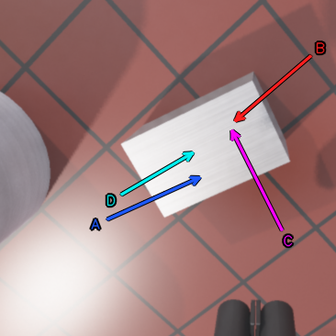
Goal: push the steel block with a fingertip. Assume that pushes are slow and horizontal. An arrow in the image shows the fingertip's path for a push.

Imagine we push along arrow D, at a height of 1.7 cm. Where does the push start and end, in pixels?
From (121, 194) to (192, 153)

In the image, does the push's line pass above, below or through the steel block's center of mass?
Through it

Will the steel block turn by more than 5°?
No.
